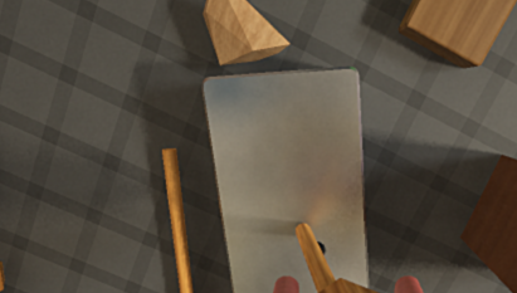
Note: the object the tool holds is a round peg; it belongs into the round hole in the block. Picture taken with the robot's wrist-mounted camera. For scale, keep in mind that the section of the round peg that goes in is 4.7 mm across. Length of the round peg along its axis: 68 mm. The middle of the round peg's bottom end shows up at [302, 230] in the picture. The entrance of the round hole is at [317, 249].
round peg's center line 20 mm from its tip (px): [312, 252]
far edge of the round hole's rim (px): [316, 257]
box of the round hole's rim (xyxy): [309, 242, 325, 257]
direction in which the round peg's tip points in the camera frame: [-0.17, -0.31, 0.93]
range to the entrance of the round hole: 14.2 cm
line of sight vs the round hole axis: 19°
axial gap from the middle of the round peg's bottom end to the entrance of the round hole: 1.4 mm
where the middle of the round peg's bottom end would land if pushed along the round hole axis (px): [303, 229]
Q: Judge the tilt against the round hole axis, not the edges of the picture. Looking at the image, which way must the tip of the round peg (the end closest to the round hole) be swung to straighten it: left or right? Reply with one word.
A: right
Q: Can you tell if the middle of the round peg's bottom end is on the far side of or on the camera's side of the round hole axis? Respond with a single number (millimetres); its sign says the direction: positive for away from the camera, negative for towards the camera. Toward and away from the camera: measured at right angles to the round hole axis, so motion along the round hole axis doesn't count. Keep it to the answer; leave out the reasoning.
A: -6.2
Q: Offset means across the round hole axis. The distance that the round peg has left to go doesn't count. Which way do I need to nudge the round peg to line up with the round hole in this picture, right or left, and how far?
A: Right, 4.9 mm
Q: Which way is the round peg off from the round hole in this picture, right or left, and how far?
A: Left, 4.9 mm
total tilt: 9°
